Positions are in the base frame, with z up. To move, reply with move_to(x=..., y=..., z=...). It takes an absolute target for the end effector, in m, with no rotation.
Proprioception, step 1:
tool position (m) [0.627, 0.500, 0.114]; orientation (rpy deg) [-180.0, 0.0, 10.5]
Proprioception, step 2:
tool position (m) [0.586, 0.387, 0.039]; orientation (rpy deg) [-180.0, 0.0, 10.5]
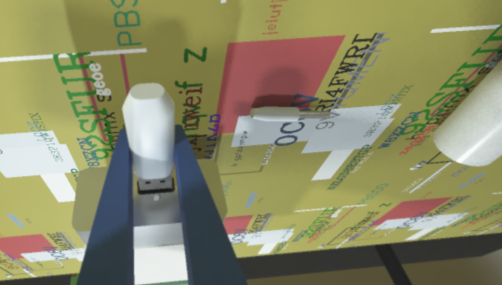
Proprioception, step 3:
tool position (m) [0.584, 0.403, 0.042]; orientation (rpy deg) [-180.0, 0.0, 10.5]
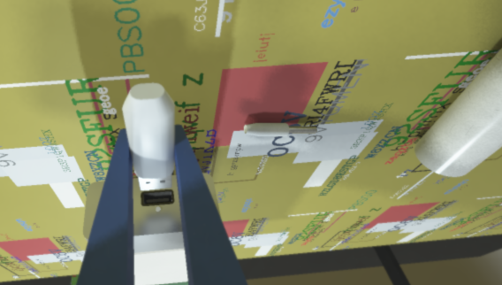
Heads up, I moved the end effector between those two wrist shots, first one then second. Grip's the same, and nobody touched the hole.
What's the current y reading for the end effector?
0.403 m
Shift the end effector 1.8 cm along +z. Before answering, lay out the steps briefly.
Now at [0.584, 0.403, 0.042]
Move by [0.000, 0.000, 0.018]
x: 0.584 + 0.000 = 0.584
y: 0.403 + 0.000 = 0.403
z: 0.042 + 0.018 = 0.060
So: move_to(x=0.584, y=0.403, z=0.060)
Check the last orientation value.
[-180.0, 0.0, 10.5]
